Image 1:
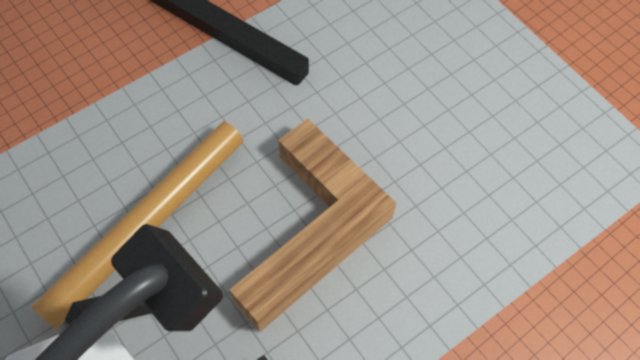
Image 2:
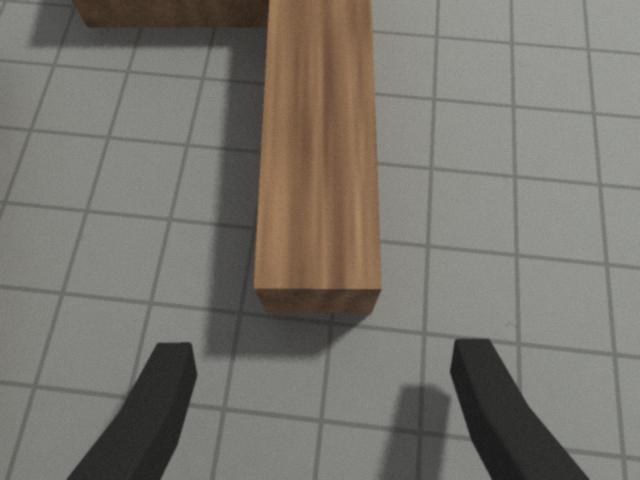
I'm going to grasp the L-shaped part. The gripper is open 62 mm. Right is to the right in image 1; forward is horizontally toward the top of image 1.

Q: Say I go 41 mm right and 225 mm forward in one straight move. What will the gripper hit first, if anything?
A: The L-shaped part
